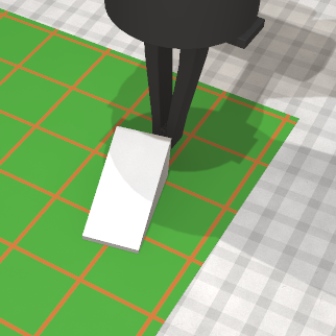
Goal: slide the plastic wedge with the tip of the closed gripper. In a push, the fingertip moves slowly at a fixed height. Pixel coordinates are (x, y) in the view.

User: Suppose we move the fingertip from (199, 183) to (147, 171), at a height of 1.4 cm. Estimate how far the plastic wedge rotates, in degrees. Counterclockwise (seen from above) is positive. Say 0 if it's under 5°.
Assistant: 17

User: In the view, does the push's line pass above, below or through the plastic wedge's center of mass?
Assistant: Above it

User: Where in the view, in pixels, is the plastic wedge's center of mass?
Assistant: (131, 183)

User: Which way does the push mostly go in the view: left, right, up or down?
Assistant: left
